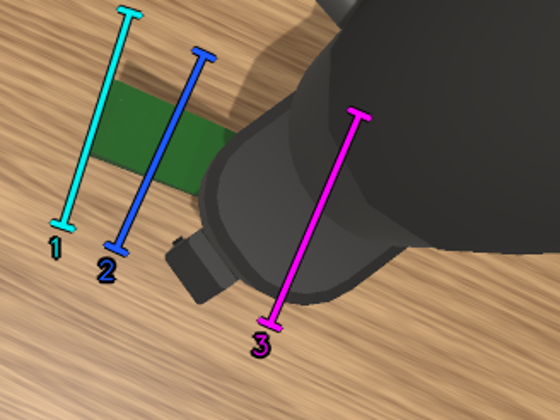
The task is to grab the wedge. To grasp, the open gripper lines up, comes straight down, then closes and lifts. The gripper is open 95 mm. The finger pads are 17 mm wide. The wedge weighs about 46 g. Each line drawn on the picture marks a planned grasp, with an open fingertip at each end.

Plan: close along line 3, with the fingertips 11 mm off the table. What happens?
The fingers miss it, and close on air.
